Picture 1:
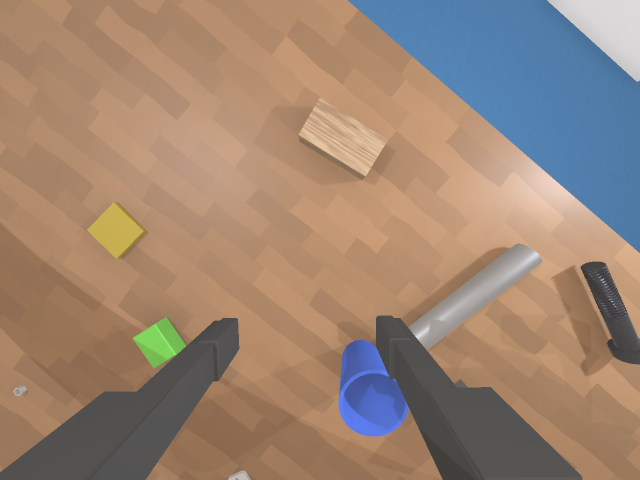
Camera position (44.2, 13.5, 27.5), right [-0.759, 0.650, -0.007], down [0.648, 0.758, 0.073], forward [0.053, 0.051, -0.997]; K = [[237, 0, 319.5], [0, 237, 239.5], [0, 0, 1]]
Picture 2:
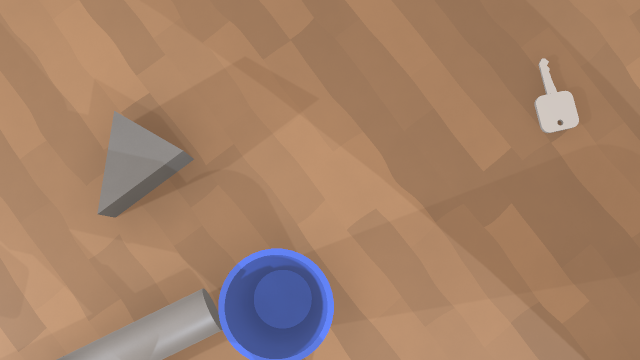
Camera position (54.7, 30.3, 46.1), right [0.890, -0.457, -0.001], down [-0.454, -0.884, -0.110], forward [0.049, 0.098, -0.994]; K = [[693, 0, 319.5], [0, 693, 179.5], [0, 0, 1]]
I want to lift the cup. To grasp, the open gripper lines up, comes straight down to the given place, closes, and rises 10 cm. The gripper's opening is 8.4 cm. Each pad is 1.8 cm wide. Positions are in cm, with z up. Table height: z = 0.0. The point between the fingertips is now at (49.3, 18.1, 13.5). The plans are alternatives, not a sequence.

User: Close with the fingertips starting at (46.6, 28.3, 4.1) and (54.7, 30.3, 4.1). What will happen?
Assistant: It's held firmly, and lifts cleanly.

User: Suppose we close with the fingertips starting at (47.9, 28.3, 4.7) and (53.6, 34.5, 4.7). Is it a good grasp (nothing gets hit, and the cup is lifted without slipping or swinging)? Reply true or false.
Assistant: false

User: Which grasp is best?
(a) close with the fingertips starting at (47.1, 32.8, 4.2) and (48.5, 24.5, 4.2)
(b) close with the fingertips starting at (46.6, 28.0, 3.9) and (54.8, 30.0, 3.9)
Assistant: (b)

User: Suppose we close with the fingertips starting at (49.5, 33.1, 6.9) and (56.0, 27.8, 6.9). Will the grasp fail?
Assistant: No

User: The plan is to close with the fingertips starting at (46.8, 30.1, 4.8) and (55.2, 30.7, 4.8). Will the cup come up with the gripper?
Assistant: Yes

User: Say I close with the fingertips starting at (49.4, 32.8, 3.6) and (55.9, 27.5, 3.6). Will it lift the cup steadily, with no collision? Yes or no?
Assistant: Yes

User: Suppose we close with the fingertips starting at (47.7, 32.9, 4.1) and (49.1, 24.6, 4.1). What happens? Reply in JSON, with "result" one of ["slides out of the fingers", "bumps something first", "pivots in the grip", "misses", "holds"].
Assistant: {"result": "slides out of the fingers"}

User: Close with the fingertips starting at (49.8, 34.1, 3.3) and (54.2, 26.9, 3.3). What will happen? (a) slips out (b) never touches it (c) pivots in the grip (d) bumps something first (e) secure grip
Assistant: e
